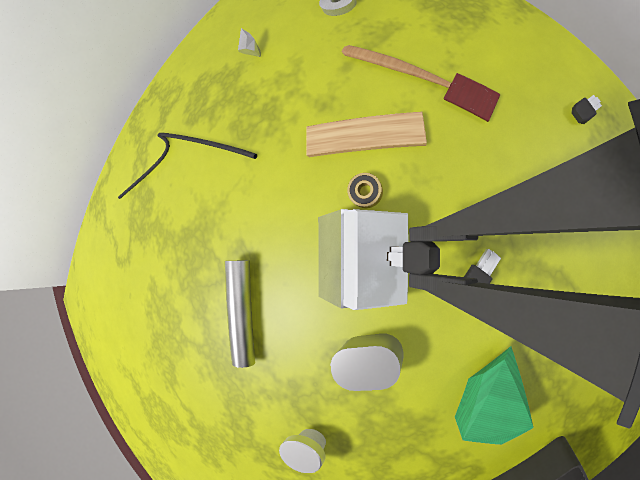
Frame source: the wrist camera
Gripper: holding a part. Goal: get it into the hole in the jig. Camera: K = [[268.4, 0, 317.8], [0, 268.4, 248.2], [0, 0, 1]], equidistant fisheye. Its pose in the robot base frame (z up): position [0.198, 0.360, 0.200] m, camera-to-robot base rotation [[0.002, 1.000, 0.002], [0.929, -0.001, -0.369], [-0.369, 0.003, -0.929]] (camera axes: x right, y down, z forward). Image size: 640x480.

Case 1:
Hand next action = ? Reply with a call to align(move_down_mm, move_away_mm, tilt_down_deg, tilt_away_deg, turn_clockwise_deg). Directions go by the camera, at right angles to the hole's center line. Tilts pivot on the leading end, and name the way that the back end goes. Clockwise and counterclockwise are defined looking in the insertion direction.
align(-0.1, -0.1, 0, 0, 0)
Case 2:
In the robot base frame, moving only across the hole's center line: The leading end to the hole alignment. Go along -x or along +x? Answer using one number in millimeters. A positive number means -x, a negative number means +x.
0
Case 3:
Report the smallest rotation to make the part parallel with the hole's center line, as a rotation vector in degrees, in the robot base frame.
[0, 0, 0]
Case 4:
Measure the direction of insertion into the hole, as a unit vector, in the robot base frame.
[0.00, -0.65, -0.76]
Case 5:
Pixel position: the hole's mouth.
[394, 256]
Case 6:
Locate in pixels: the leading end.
[395, 256]
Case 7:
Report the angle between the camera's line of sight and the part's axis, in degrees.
35.1°
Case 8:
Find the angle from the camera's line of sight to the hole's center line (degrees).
34.8°
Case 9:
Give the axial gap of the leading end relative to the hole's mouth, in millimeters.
1 mm
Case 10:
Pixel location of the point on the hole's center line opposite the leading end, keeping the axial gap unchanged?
[395, 256]
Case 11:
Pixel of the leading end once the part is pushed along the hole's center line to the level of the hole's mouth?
[394, 256]
